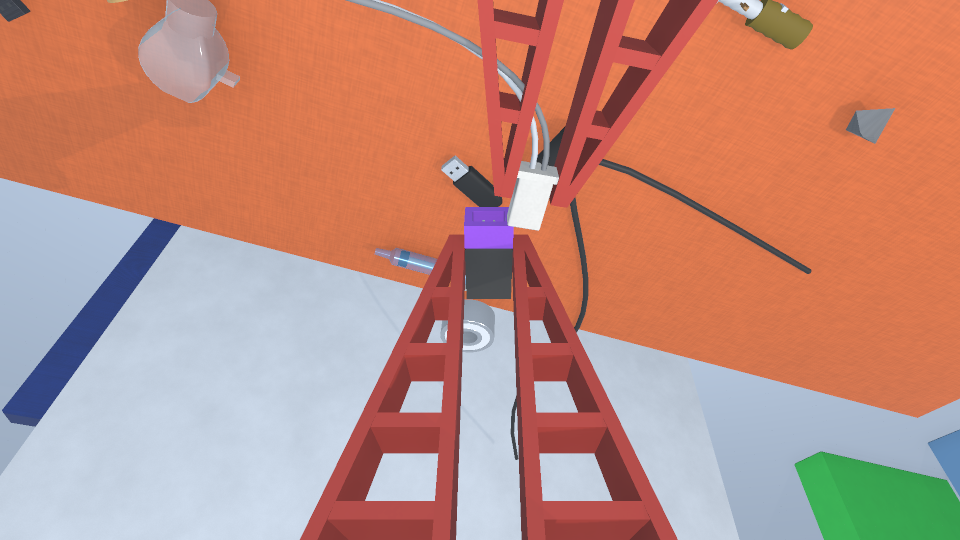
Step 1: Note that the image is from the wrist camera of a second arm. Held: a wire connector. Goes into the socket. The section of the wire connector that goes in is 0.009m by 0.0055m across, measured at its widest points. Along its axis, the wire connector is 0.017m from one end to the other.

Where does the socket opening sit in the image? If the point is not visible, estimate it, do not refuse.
(488, 216)
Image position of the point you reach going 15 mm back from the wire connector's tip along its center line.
(536, 175)
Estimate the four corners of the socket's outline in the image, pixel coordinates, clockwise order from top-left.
(472, 210), (504, 210), (505, 221), (472, 221)
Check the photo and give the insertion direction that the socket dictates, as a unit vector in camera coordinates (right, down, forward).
[0.00, 0.80, 0.61]
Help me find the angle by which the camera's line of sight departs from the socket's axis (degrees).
58 degrees
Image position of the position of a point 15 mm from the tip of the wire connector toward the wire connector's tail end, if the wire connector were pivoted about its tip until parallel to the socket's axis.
(525, 174)
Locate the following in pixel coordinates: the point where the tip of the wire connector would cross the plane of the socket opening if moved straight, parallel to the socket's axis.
(522, 226)
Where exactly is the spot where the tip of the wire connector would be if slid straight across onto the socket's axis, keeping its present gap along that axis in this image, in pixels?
(488, 213)
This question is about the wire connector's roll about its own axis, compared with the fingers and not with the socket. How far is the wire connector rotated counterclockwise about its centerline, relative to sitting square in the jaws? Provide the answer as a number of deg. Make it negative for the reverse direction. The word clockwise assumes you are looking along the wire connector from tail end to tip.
0
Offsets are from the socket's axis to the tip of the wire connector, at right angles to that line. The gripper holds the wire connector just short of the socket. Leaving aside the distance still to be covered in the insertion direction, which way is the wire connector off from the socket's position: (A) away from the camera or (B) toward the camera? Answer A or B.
B
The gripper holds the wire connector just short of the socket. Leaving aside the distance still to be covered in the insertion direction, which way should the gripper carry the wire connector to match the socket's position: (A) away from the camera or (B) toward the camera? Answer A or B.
A
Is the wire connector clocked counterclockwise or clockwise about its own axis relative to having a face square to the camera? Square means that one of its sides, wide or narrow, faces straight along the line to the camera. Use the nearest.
counterclockwise
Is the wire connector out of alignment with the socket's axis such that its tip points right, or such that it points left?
left
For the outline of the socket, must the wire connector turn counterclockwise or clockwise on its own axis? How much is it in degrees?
0 degrees
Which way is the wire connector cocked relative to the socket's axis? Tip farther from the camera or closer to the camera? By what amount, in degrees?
closer, 1 degree
